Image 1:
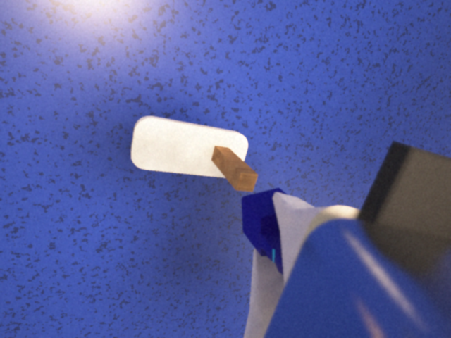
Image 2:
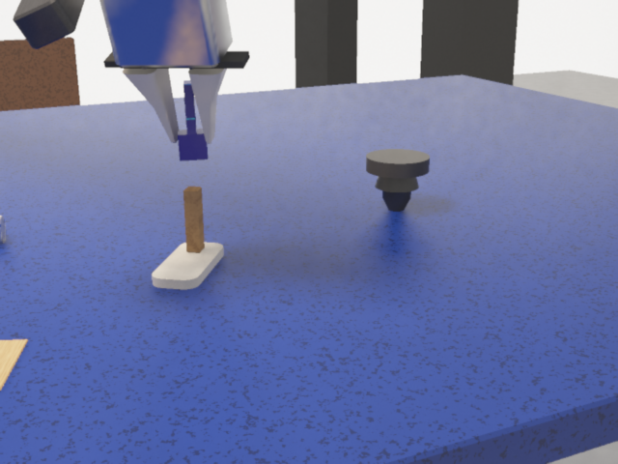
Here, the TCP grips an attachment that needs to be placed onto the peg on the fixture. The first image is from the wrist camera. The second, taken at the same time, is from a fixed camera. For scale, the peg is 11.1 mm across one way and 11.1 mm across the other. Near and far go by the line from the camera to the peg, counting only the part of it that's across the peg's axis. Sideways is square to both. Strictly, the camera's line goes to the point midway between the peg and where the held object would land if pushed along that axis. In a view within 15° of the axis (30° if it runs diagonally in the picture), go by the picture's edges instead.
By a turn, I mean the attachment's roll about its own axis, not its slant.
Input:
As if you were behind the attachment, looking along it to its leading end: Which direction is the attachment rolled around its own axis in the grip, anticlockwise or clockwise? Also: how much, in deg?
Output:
20 deg anticlockwise
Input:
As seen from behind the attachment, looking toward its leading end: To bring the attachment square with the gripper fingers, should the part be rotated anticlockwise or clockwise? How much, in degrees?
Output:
20 deg clockwise
